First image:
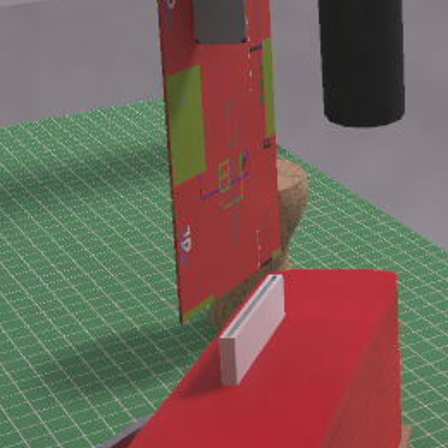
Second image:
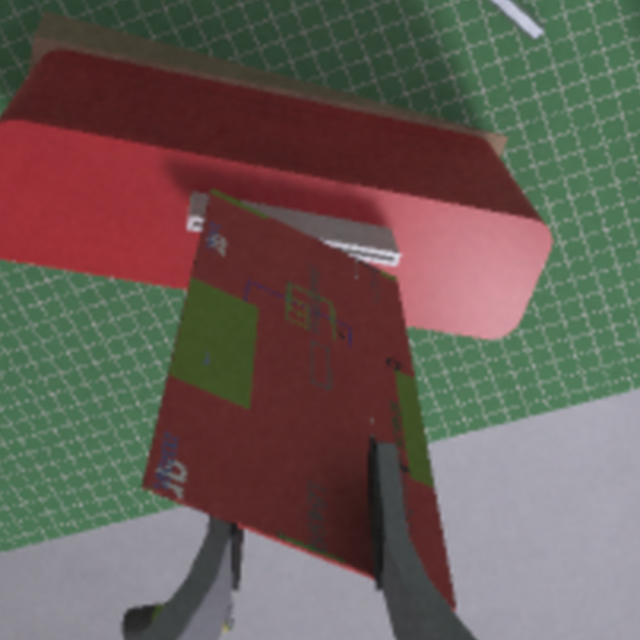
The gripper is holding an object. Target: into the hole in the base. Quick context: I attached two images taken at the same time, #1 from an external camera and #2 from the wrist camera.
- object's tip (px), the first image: (233, 287)
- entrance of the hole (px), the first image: (253, 304)
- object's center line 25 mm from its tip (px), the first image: (228, 199)
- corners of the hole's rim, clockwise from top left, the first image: (272, 276), (276, 276), (231, 335), (226, 335)
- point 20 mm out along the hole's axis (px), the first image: (249, 233)
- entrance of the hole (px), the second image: (295, 241)
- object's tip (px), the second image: (306, 234)
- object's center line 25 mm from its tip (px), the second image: (305, 296)
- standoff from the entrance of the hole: 4.5 mm
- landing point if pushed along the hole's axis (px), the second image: (304, 225)
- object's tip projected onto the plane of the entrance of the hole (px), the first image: (234, 302)
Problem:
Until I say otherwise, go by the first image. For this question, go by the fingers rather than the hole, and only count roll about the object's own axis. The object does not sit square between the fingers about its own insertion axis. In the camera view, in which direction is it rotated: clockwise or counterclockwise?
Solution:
Clockwise
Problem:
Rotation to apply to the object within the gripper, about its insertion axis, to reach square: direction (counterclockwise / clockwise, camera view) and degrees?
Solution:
counterclockwise, 29°
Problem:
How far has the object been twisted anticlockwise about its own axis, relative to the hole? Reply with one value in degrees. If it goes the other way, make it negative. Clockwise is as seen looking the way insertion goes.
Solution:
-15
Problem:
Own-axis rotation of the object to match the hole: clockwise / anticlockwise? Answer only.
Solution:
anticlockwise
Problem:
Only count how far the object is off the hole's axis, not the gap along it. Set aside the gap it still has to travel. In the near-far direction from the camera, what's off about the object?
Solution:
It's too far from the camera.
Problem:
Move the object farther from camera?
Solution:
No
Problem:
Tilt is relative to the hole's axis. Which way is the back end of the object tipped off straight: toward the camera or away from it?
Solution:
The back end is tipped toward the camera.
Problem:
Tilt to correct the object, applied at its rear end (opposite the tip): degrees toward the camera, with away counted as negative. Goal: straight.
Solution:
-5°
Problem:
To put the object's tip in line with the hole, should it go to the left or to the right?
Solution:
right
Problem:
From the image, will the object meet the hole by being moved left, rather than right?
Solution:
No
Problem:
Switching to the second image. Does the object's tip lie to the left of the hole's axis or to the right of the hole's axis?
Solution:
right
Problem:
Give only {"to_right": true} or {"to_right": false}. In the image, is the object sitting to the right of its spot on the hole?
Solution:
{"to_right": true}
